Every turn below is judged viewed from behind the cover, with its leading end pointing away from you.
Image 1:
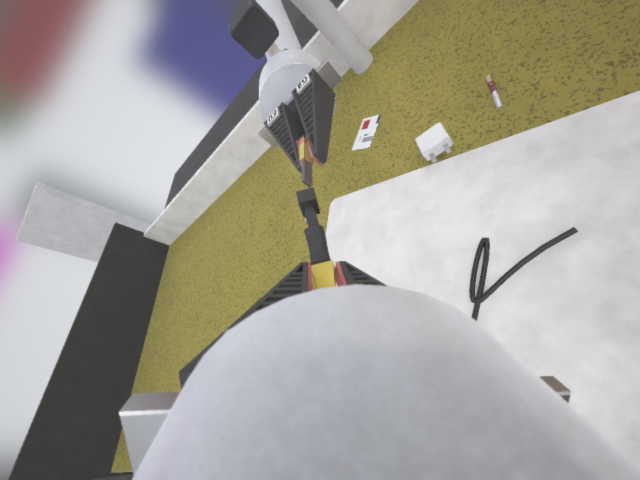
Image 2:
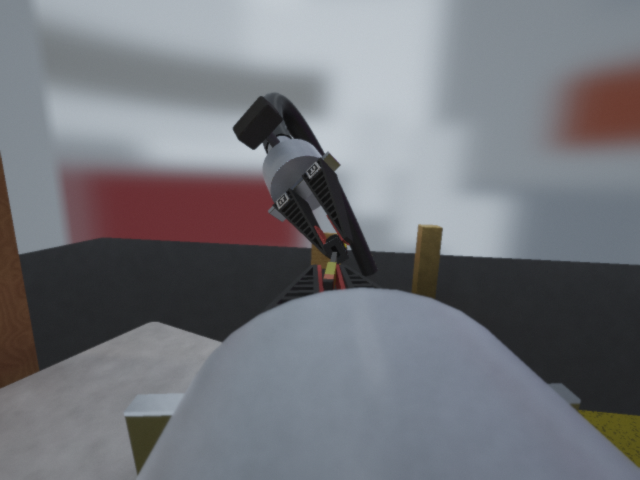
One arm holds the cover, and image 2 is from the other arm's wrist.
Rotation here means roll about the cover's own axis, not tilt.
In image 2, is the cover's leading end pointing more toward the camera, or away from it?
Toward
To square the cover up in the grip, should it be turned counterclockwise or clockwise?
Clockwise
